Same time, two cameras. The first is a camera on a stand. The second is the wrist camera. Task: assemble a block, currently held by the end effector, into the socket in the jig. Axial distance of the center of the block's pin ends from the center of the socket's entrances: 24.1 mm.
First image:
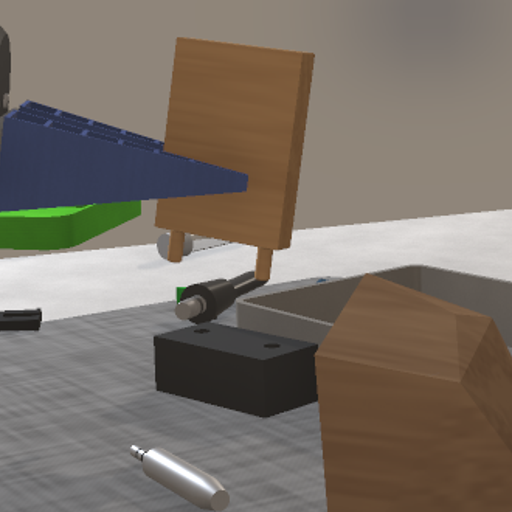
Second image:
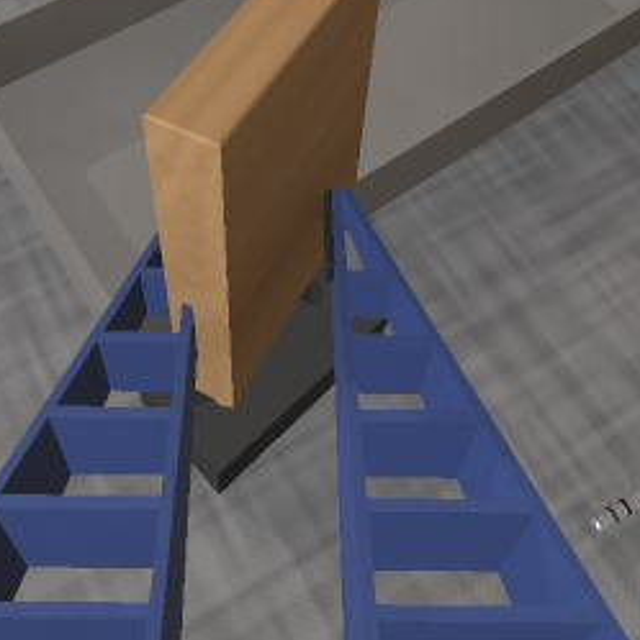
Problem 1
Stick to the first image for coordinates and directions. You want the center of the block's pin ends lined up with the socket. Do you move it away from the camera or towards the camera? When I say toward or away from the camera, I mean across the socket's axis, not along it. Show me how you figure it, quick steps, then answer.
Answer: The first image: tip at (217, 270), socket at (236, 338)
The second image: tip at (271, 323), socket at (258, 339)
Let g be the gap along the axis, d the offset away from the first image's camera, and s the offset to the right in the first image
s ≈ -5.6 mm
In the first image it looks 22.8 mm out along the axis: 0.97 g + 0.24 d = 22.8
In the second image it looks 2.4 mm across the axis (right is positive): -1.0 d - 0.02 s = 2.4
Solving: g = 24.1 mm, d = -2.3 mm
Answer: away

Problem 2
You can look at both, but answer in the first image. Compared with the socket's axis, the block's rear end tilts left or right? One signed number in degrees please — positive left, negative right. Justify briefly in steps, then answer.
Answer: Tip at (217, 270)
50 mm back along its center line: (235, 123)
If it were straight, that would be at (211, 122)
The difference has a component of 23.5 px right
At about 3.02 px/mm, that's 23.5 / 3.02 = 7.8 mm
Its rear end leans asin(7.8 / 50) = 9° that way, so its tip points left
Answer: -9

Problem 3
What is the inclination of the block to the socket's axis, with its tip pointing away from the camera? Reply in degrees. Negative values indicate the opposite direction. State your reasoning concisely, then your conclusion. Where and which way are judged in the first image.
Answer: If it were straight, the block would be seen about 78° from end-on
It's seen about 81° from end-on
Its rear end leans 81 - 78 = 3° away from the camera, so its tip points towards the camera
Answer: -3

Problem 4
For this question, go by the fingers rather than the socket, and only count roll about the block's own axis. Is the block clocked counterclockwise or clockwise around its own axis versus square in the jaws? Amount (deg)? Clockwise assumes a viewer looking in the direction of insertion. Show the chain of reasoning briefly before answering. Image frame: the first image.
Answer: Across its tip, its midline runs from (167, 260) to (268, 281)
Square in the fingers, that would run from (161, 264) to (273, 277)
So it's rolled about 28° clockwise
Answer: clockwise, 28°

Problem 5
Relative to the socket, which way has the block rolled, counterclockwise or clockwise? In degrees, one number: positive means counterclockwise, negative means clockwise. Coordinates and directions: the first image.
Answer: +18

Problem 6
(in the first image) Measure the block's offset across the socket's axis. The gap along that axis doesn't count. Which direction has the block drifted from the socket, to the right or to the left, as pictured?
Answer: It has drifted to the left.

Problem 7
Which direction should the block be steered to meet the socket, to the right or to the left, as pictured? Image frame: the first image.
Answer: It should be steered to the right.
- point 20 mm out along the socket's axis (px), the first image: (234, 280)
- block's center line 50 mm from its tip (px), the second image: (275, 150)
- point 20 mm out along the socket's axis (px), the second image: (260, 303)
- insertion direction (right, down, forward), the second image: [-0.04, 0.56, 0.83]
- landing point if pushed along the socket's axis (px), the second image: (267, 365)
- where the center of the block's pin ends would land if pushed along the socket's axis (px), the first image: (219, 340)
